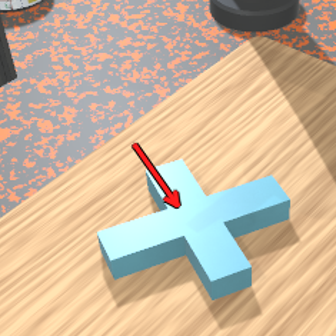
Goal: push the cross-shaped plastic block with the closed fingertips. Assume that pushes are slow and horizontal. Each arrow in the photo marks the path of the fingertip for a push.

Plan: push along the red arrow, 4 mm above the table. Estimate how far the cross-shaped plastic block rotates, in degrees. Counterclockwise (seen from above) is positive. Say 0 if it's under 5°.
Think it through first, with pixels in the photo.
The push goes from (135, 145) to (177, 205).
In the photo, it goes mostly down.
The center of mass is at (196, 225). Projected to the push's height, it's at (196, 230).
The push's line passes through the center of mass.
Pushing down, through the center of mass, slides it with almost no turn.
Answer: 0
